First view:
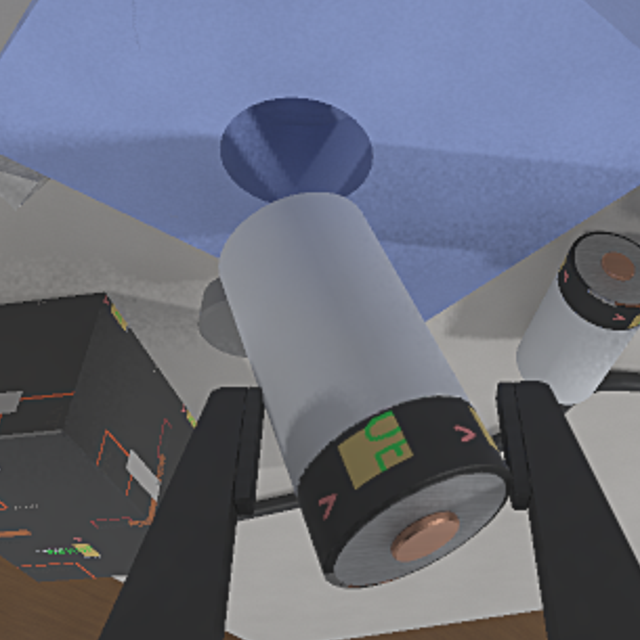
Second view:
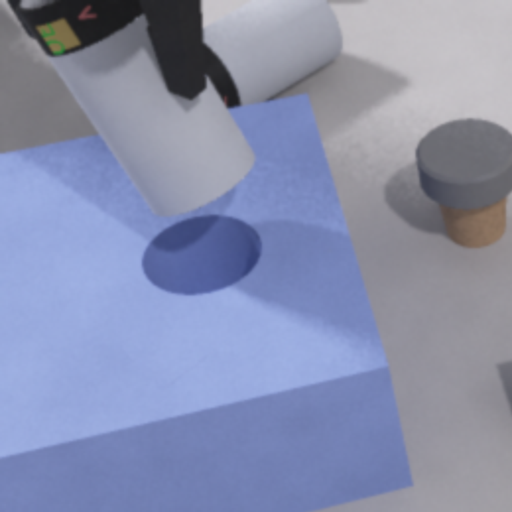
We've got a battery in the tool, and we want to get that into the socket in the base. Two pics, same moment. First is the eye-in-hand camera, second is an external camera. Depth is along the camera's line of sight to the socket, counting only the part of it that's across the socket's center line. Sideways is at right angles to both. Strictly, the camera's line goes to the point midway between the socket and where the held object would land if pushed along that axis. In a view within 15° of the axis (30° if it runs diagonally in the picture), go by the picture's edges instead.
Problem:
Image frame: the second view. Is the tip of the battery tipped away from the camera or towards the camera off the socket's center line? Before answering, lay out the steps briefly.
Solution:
If it were straight, the battery would be seen about 53° from end-on
It's seen about 71° from end-on
Its tail end leans 71 - 53 = 18° away from the camera, so its tip points towards the camera
So: towards

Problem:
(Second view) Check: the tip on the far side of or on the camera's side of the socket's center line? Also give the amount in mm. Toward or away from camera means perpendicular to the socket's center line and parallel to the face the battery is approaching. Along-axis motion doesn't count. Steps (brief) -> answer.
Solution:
The second view: tip at [204, 183], socket at [202, 254]
The first view: tip at [294, 249], socket at [296, 156]
Let g be the gap along the axis, d the offset away from the second view's camera, and s the offset to the right in the second view
s ≈ 5.2 mm
In the second view it looks 14.8 mm out along the axis: 0.77 g + 0.64 d - 0.01 s = 14.8
In the first view it looks 1.1 mm across the axis (right is positive): 0.88 d - 0.48 s = 1.1
Solving: g = 15.9 mm, d = 4.1 mm
So: far side, 4.1 mm

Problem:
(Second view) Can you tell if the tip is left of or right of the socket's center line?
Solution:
right

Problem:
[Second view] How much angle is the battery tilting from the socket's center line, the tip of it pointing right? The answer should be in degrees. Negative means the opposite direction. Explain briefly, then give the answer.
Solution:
Tip at [204, 183]
30 mm back along its center line: [128, 65]
If it were straight, that would be at [169, 69]
The difference has a component of 38.0 px left
At about 4.91 px/mm, that's 38.0 / 4.91 = 7.7 mm
Its tail end leans asin(7.7 / 30) = 15° that way, so its tip points right
So: 15
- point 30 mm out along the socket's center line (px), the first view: [282, 294]
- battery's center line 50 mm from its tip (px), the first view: [423, 531]
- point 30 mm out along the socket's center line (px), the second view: [168, 148]
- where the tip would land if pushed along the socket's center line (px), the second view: [220, 237]
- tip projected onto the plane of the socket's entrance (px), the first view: [300, 182]

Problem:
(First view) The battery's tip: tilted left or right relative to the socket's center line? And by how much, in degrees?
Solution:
left, 22°

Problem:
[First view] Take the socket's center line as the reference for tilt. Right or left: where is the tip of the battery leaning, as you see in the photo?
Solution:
left
